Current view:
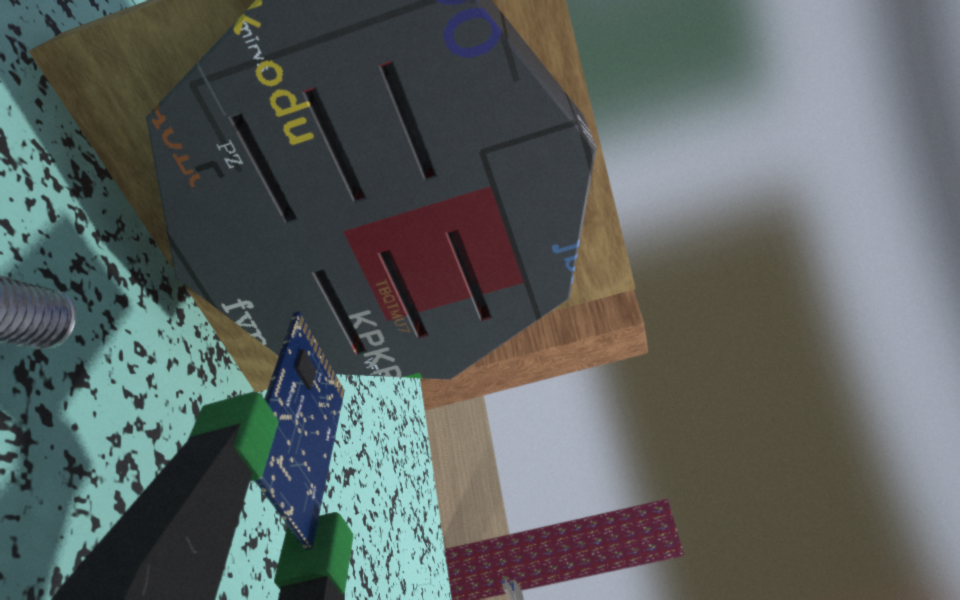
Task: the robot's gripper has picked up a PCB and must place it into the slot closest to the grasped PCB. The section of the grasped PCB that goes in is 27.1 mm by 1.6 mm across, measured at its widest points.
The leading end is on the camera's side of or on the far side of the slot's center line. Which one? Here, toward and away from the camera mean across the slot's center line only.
Far side
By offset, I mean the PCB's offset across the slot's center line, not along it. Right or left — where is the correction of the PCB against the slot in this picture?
Right
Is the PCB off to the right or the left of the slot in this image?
The left
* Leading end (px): (320, 352)
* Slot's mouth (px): (340, 313)
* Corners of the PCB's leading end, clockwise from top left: (293, 312), (299, 310), (344, 389), (339, 391)
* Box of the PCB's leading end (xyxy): [293, 310, 344, 391]
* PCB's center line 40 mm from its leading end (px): (288, 471)
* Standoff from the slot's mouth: 13.7 mm
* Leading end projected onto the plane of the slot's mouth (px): (328, 321)
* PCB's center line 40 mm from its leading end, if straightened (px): (288, 471)
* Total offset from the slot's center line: 4.2 mm
